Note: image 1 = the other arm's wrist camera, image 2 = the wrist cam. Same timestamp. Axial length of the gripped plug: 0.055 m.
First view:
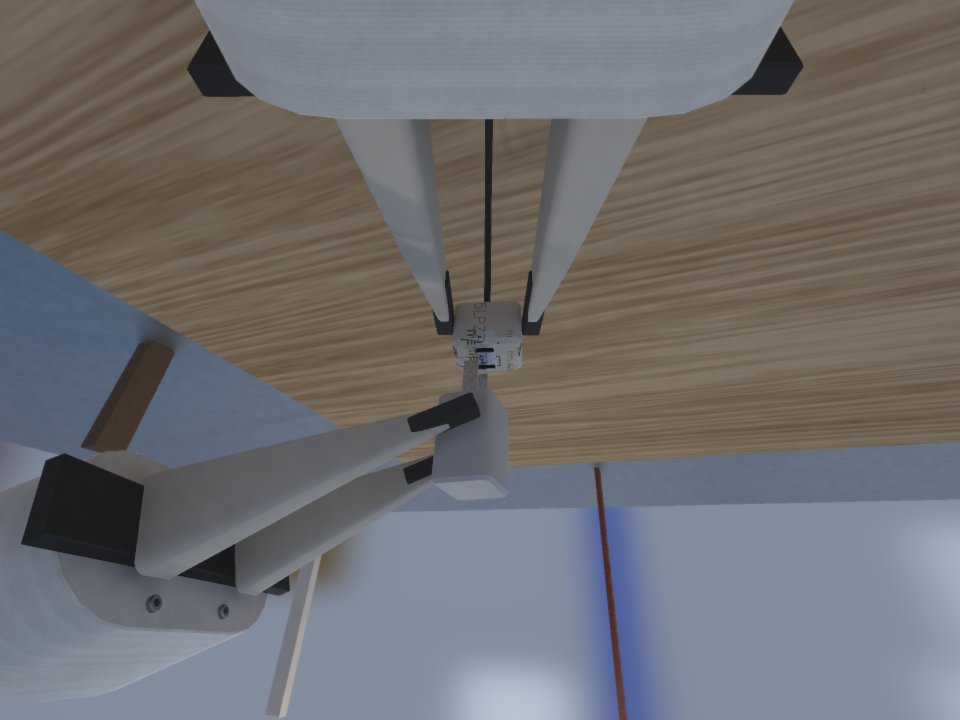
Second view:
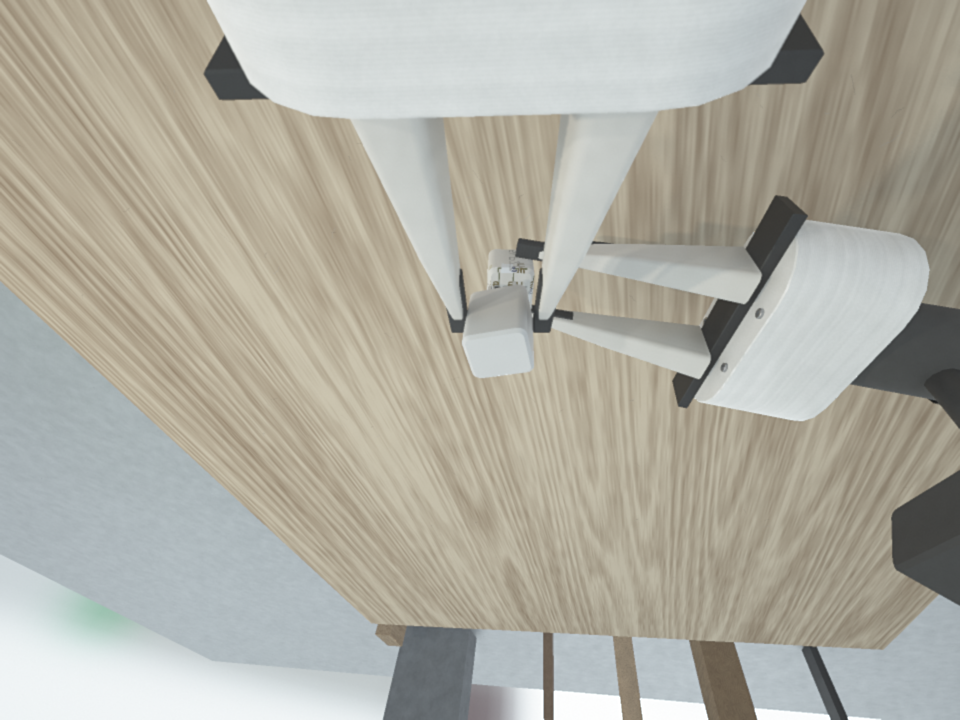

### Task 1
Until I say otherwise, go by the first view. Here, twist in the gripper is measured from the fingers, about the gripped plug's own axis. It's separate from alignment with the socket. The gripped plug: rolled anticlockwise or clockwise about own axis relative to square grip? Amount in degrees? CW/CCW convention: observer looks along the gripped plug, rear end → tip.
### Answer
13 degrees anticlockwise

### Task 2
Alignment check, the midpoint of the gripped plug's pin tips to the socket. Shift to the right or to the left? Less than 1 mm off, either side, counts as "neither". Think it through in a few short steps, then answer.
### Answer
Tip at x=476, y=367, socket at x=485, y=358
Gap along the axis ≈ 2.4 mm
Pushed straight in, it lands at x=476, y=363
Its miss has a component of 9.1 px to the left
Scale that way ≈ 2.22 px/mm
Offset = 9.1 / 2.22 = 4.1 mm
=> Right

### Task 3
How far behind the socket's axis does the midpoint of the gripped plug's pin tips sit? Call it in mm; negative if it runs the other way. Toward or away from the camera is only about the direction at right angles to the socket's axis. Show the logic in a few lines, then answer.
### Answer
The first view: tip at x=476, y=367, socket at x=485, y=358
The second view: tip at x=503, y=288, socket at x=509, y=293
Let g be the gap along the axis, d the offset away from the first view's camera, and s the offset to the right in the first view
s ≈ -4.1 mm
In the first view it looks 4.1 mm out along the axis: 0.81 g + 0.58 d + 0.01 s = 4.1
In the second view it looks -3.0 mm across the axis (right is positive): -0.98 d - 0.18 s = -3.0
Solving: g = 2.4 mm, d = 3.8 mm
=> 3.8

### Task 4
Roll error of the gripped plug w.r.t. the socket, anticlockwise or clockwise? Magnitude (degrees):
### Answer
15 degrees anticlockwise

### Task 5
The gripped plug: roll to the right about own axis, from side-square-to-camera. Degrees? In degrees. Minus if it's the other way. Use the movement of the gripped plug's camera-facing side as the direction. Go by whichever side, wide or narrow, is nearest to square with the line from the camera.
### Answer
-21

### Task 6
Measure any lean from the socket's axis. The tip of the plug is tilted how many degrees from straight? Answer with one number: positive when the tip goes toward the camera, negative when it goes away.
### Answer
+2°
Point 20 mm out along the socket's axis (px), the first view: x=484, y=397
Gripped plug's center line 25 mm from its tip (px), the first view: x=474, y=418
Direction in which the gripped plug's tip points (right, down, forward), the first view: [0.03, -0.84, 0.55]
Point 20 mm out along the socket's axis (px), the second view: x=509, y=315
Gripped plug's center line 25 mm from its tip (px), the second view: x=501, y=315
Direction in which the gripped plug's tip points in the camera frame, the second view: [0.08, -0.65, 0.76]
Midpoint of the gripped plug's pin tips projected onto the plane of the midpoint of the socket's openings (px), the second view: x=503, y=286
